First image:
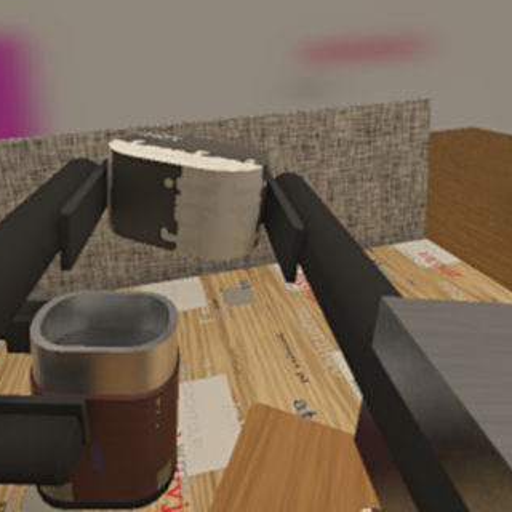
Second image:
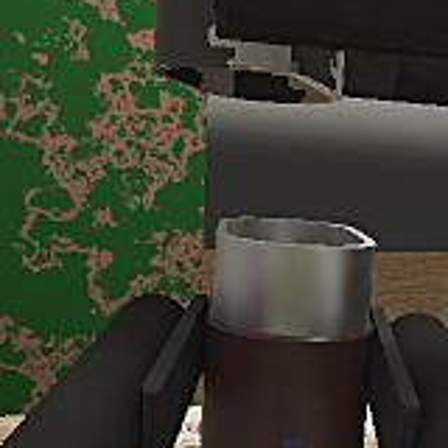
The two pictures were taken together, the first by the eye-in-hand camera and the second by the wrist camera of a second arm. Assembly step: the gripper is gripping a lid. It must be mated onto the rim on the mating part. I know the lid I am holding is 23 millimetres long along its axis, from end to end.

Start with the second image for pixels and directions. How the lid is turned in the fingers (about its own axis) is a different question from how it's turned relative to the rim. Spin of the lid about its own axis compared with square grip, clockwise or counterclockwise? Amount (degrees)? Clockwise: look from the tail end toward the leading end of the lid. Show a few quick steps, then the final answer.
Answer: Across its leading end, its midline runs from [183, 84] to [329, 91]
Square in the fingers, that would run from [175, 80] to [330, 95]
So it's rolled about 22° clockwise
Final answer: 22° clockwise
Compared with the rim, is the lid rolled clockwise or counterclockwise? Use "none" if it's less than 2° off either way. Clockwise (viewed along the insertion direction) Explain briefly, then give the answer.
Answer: Across its leading end, its midline runs from [183, 84] to [329, 91]
Matched to the rim, that would run from [175, 80] to [330, 95]
So it's rolled about 22° clockwise
Final answer: clockwise
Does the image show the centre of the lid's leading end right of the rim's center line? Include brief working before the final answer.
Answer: Leading end at [254, 87], rim at [292, 230]
Gap along the axis ≈ 24.0 mm
Pushed straight on, it lands at [246, 216]
Its miss has a component of 46.4 px left
Scale that way ≈ 5.66 px/mm
Offset = 46.4 / 5.66 = 8.2 mm
Final answer: no
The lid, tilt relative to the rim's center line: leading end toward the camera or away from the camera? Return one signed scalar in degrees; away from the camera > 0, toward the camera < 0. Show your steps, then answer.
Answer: If it were straight, the lid would be seen about 95° from end-on
It's seen about 98° from end-on
Its tail end leans 98 - 95 = 3° away from the camera, so its leading end points toward the camera
Final answer: -3
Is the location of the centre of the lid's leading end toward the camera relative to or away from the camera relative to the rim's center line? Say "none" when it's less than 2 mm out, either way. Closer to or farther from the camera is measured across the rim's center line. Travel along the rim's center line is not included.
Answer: away
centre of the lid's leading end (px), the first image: [183, 226]
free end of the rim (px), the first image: [107, 317]
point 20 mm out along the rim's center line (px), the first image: [106, 250]
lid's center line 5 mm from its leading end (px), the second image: [255, 60]
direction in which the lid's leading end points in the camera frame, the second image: [-0.07, 0.99, 0.11]
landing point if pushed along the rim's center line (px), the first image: [181, 302]
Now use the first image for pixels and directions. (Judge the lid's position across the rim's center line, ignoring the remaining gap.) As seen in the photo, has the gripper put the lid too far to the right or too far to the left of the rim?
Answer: It has put it too far to the right.
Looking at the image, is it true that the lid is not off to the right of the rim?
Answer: No
